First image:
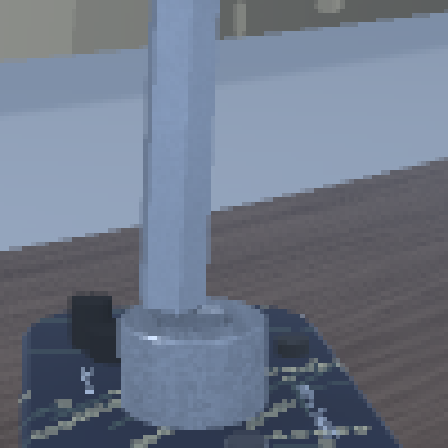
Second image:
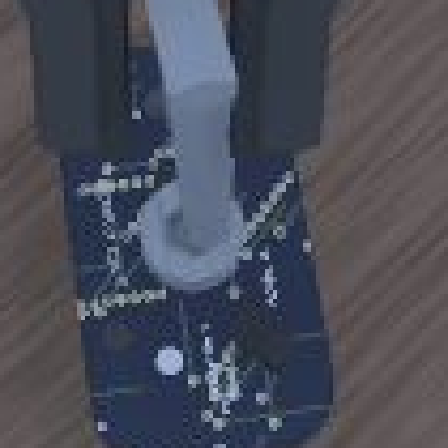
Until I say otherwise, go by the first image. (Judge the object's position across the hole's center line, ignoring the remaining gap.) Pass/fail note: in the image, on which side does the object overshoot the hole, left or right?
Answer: Left

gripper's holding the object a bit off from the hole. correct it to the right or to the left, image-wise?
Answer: to the right

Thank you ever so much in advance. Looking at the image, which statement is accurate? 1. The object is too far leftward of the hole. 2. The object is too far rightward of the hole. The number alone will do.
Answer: 1

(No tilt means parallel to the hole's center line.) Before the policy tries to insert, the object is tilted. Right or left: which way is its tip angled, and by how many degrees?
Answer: Left, 2 degrees

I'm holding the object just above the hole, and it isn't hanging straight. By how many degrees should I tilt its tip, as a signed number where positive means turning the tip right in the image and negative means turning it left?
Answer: 2°

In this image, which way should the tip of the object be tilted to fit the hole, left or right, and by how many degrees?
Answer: Right, 2 degrees
